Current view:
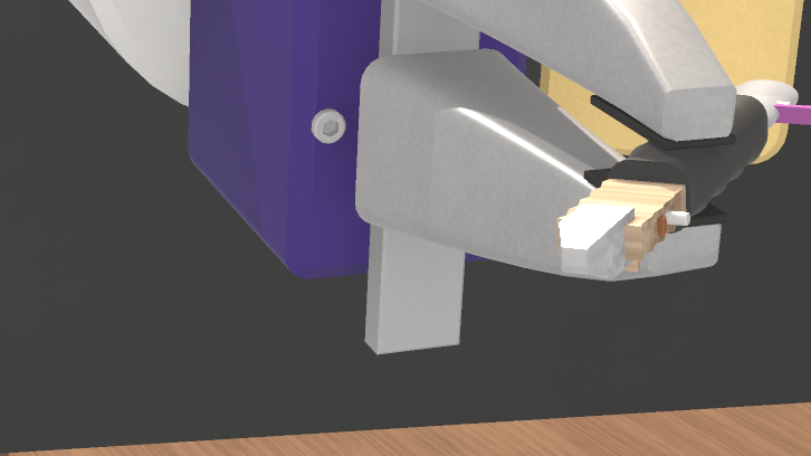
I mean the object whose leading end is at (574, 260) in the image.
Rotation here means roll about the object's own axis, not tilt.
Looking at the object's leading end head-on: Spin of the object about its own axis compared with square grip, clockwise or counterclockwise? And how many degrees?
7° counterclockwise
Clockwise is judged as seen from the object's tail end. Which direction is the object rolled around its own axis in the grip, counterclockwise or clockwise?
Clockwise
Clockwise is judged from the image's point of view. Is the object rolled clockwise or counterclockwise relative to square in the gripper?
Counterclockwise
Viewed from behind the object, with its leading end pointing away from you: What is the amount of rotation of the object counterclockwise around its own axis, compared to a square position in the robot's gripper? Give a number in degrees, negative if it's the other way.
-7
